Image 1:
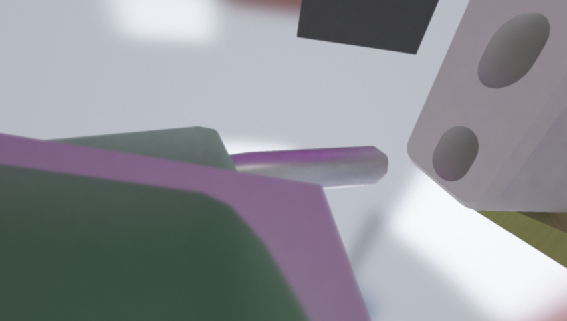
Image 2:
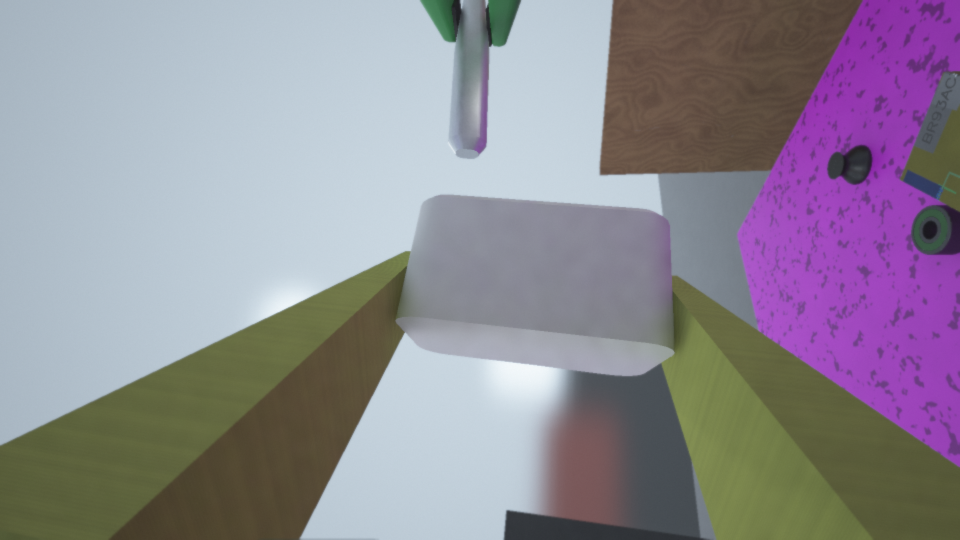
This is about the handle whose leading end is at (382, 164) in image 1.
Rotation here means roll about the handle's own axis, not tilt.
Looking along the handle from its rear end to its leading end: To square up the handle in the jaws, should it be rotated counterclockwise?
no
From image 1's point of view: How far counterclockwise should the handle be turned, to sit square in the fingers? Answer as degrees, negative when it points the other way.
-14
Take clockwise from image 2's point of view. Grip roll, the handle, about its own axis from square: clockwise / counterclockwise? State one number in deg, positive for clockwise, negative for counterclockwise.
14
